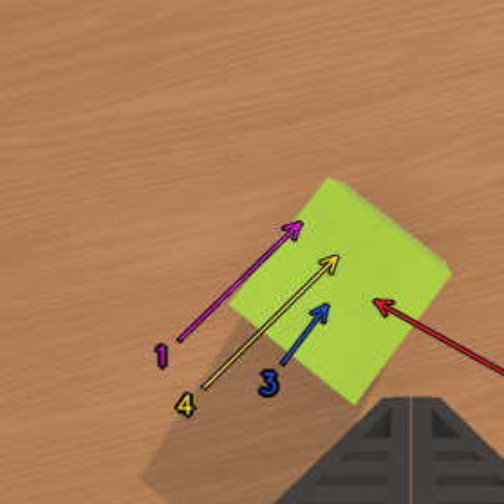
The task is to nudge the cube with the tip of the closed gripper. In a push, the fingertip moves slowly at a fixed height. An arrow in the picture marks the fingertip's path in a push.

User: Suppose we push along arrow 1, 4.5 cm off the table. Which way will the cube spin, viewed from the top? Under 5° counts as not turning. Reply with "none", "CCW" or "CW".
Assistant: CW
